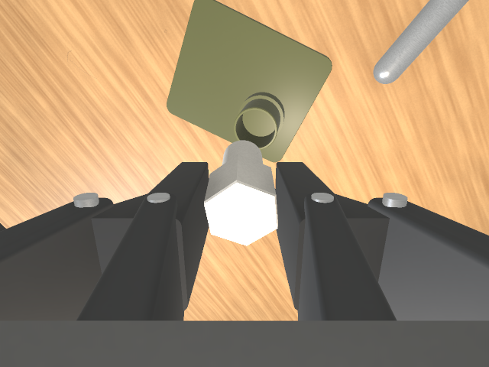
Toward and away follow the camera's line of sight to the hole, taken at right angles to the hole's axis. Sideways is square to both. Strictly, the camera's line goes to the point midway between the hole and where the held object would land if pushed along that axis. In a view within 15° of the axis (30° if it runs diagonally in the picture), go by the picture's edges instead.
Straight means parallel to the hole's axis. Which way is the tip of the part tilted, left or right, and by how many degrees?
Left, 10 degrees

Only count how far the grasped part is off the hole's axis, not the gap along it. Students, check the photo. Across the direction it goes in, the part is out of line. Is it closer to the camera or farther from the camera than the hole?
Farther

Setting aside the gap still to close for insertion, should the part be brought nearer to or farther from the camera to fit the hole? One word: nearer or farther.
nearer
